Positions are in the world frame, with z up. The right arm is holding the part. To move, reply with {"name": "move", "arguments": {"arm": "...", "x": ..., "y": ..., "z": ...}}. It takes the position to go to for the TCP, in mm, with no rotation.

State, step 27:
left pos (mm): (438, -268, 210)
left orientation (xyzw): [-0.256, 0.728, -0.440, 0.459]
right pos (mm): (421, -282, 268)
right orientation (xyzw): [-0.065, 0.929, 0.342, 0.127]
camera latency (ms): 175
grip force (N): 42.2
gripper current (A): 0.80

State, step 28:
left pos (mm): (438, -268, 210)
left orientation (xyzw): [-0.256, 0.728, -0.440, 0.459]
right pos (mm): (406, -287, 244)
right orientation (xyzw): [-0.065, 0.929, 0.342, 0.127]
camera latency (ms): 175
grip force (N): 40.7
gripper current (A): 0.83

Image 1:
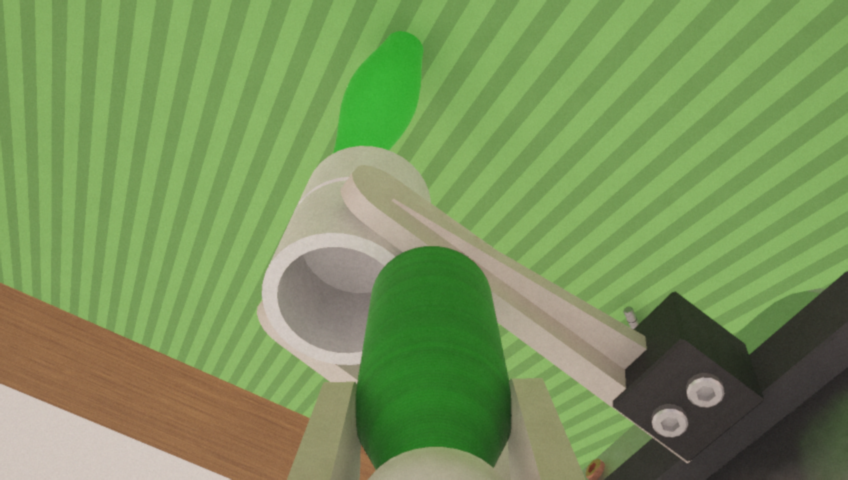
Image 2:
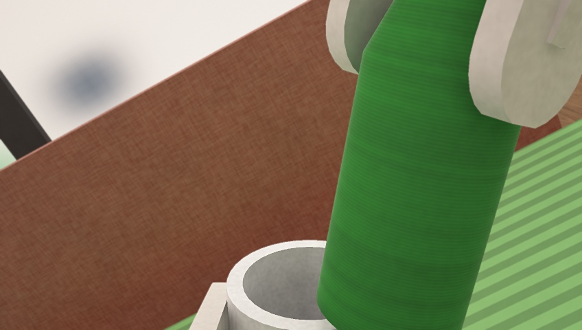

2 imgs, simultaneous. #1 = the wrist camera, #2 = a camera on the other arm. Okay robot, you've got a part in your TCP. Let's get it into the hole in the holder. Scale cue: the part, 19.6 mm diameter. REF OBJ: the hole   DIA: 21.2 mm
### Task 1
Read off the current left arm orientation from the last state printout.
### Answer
[-0.256, 0.728, -0.440, 0.459]
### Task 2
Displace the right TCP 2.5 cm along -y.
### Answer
{"name": "move", "arguments": {"arm": "right", "x": 406, "y": -312, "z": 244}}
